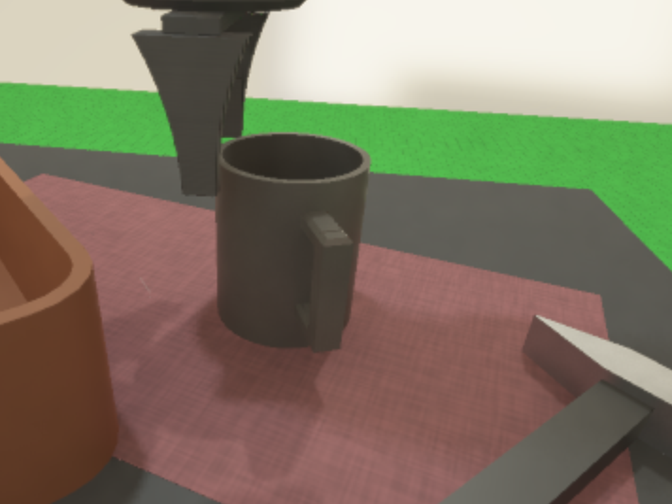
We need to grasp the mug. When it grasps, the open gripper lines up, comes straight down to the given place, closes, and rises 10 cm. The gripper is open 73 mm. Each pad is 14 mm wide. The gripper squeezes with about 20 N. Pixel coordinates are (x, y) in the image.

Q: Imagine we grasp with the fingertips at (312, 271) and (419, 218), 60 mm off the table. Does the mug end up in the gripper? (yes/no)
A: yes
